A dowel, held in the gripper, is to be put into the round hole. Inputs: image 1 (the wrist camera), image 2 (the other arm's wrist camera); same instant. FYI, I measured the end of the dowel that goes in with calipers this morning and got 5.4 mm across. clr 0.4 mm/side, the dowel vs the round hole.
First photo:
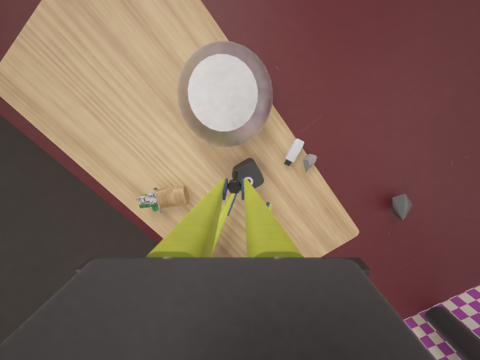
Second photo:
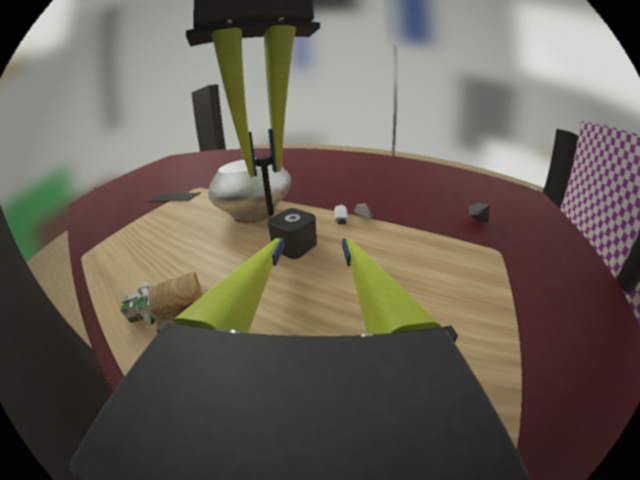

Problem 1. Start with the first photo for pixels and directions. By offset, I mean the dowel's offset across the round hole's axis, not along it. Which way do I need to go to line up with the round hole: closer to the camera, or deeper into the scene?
Deeper into the scene.
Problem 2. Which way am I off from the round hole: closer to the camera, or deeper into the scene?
Closer to the camera.
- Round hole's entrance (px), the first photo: [248, 181]
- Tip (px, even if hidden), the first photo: [235, 172]
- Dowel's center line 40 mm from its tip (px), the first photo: [234, 184]
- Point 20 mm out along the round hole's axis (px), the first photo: [249, 187]
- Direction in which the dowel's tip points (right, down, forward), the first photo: [0.00, -0.32, 0.95]
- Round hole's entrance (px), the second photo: [292, 217]
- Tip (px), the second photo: [271, 215]
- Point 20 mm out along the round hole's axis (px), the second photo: [290, 194]
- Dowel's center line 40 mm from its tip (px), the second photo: [264, 168]
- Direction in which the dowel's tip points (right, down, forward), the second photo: [0.03, 0.84, 0.55]
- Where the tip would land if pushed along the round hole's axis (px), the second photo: [271, 216]
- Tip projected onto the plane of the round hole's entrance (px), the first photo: [235, 172]
